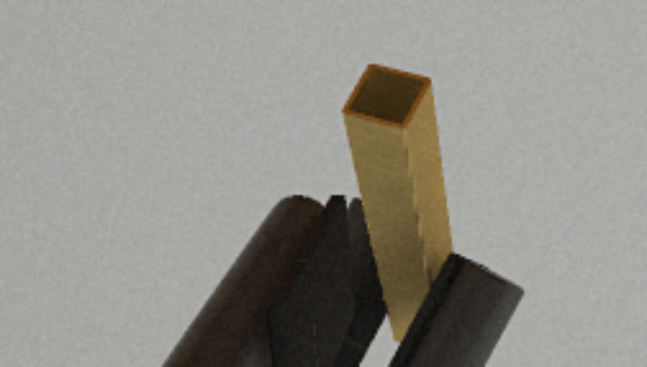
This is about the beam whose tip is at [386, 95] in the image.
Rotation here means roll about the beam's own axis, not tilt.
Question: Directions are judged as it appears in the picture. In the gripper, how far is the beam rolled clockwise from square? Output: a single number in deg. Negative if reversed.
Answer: -14
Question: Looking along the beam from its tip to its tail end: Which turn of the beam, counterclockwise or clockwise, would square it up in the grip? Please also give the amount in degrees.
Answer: 14° clockwise
